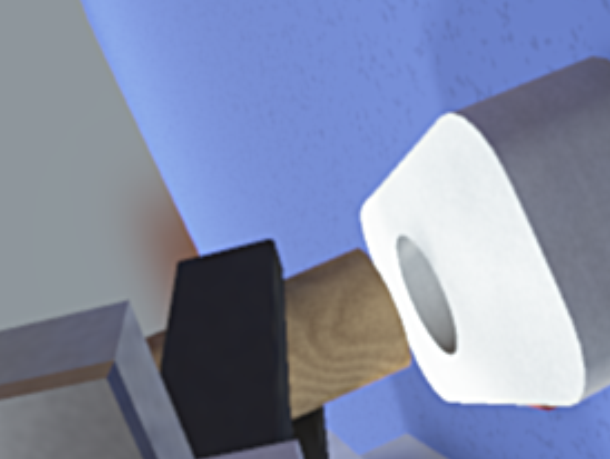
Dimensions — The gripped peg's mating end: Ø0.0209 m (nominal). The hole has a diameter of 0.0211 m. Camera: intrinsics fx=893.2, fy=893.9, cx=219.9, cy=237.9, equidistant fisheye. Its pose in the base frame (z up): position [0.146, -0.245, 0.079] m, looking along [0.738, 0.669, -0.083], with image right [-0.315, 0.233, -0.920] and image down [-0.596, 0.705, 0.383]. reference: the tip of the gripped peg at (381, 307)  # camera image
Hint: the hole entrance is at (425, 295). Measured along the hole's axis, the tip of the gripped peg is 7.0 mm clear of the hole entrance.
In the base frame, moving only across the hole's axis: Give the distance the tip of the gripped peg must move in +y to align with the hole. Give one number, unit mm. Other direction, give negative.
-1

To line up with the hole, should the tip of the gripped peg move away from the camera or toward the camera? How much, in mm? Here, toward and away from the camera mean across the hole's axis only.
toward, 2 mm

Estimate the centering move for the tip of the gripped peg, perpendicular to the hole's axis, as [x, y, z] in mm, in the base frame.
[-2.0, -0.5, 0.0]

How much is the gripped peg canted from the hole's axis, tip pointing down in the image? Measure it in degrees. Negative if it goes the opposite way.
0

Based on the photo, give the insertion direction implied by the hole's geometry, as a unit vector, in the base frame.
[0.00, 0.00, -1.00]

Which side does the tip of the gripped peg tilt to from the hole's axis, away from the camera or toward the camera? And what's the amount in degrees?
0°
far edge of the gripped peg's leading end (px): (369, 312)
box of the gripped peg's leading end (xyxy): [353, 247, 411, 366]
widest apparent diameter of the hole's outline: 132 px
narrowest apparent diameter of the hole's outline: 35 px
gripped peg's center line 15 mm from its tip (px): (296, 344)
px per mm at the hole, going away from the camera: 1.7
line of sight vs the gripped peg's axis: 77°
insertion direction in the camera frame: [0.92, -0.38, 0.08]
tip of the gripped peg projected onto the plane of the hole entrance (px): (420, 290)
